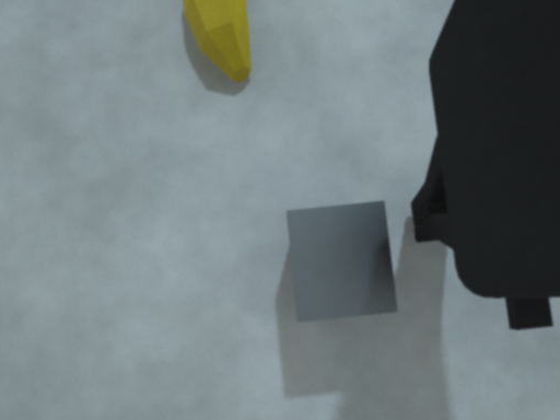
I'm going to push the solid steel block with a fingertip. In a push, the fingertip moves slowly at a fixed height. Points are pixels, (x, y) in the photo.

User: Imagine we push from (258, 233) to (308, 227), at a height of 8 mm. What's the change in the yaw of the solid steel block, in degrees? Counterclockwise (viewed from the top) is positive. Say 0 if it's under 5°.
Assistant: -17
